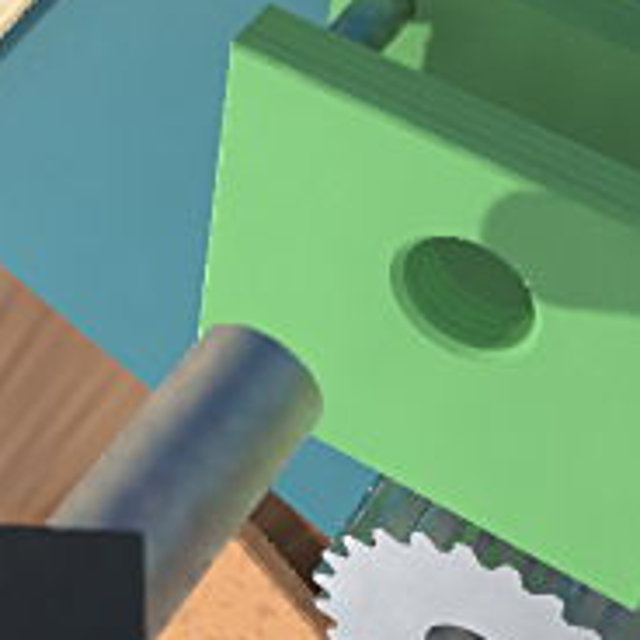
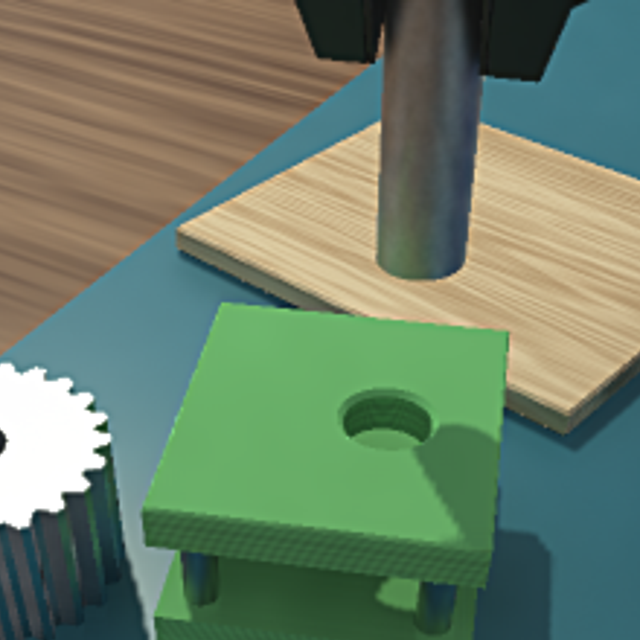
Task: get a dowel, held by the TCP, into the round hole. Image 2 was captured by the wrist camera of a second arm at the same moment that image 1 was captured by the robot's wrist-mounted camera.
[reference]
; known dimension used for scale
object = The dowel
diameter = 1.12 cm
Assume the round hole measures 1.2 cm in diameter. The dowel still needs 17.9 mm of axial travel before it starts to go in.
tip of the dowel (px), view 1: x=260, y=377
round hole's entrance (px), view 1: x=463, y=300
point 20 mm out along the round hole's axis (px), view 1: x=345, y=463
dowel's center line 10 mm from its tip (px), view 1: x=190, y=467
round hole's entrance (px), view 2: x=388, y=418
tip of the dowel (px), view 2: x=420, y=258
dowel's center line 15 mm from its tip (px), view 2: x=428, y=134
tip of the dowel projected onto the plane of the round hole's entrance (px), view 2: x=407, y=380
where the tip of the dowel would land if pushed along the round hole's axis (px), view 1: x=371, y=239
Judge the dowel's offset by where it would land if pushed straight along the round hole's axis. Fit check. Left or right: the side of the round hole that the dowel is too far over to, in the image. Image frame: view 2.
Right
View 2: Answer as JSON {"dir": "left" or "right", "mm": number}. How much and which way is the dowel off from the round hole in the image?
{"dir": "right", "mm": 2.1}
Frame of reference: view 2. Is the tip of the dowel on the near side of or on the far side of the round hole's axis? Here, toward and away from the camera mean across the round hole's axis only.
far side
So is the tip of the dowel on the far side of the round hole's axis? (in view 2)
yes
